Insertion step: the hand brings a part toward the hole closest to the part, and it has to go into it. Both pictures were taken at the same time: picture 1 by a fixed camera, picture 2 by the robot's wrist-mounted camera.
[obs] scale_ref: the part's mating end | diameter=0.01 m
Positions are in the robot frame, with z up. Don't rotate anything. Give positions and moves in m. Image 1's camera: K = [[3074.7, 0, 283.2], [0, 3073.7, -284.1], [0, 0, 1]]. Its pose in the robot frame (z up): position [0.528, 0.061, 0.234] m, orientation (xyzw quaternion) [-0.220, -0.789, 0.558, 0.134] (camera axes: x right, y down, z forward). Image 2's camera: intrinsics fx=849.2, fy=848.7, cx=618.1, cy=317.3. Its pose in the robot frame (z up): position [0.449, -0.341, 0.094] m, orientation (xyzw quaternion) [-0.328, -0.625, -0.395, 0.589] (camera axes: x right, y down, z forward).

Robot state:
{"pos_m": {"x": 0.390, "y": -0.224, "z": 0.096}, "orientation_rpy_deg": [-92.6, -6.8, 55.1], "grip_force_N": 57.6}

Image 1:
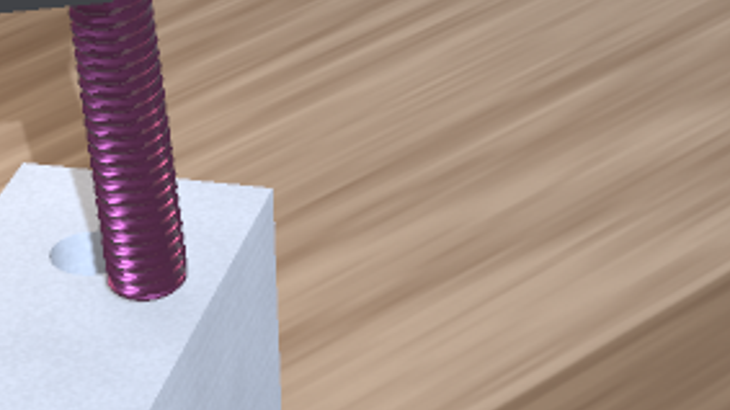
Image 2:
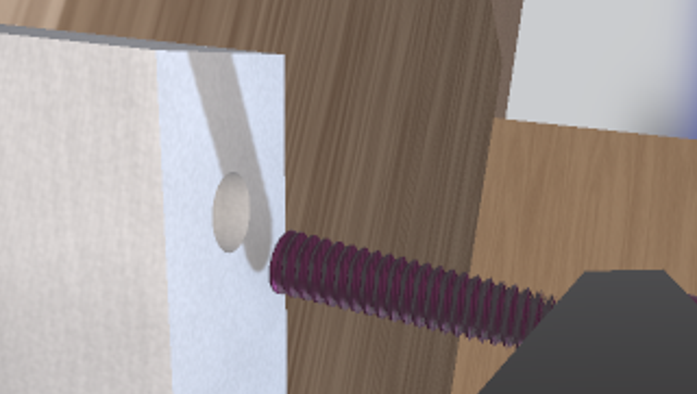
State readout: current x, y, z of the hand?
{"x": 0.390, "y": -0.224, "z": 0.096}
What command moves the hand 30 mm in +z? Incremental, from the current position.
{"x": 0.000, "y": 0.000, "z": 0.030}
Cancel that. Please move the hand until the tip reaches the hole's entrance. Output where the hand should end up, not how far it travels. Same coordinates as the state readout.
{"x": 0.391, "y": -0.237, "z": 0.093}
